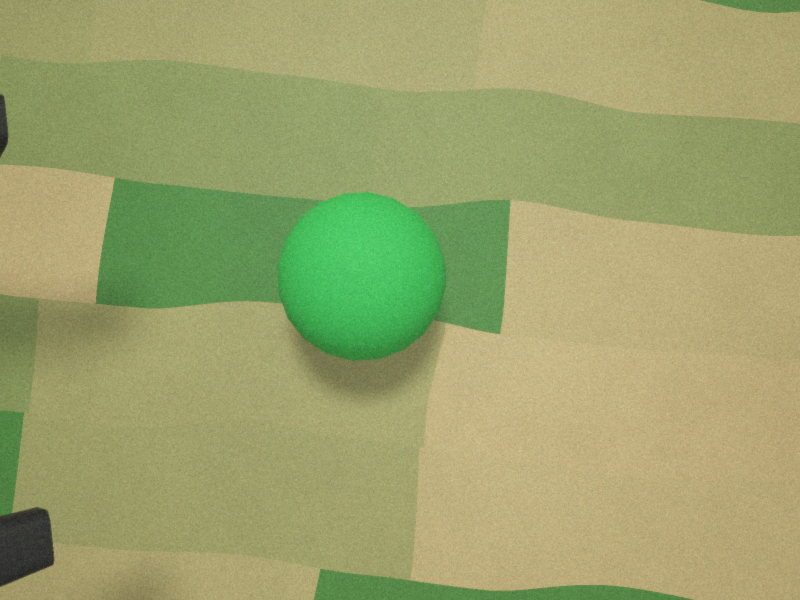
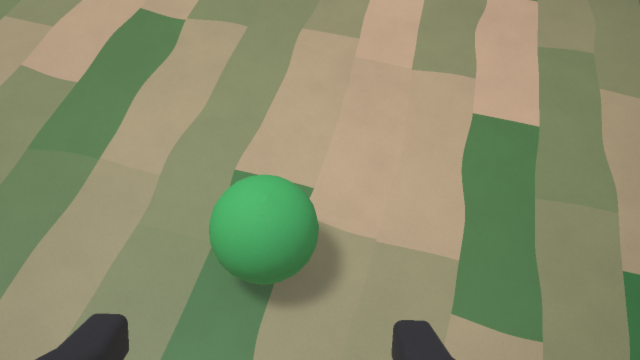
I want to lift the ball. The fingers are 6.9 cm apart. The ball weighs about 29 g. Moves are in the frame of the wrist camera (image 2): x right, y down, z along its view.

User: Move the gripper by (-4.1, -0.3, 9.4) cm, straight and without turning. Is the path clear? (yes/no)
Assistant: no
